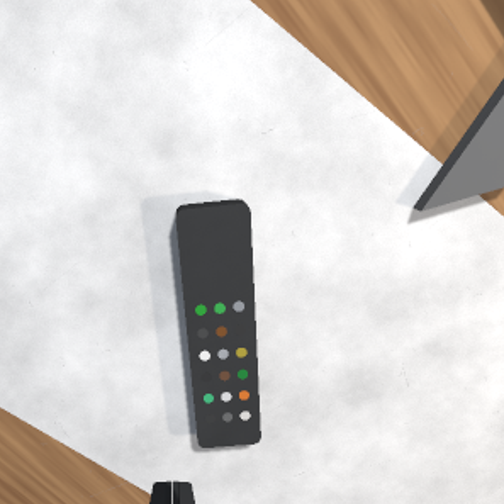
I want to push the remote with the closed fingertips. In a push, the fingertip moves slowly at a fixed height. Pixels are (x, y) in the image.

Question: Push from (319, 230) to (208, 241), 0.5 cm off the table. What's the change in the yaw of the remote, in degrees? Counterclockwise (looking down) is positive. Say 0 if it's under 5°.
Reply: 17
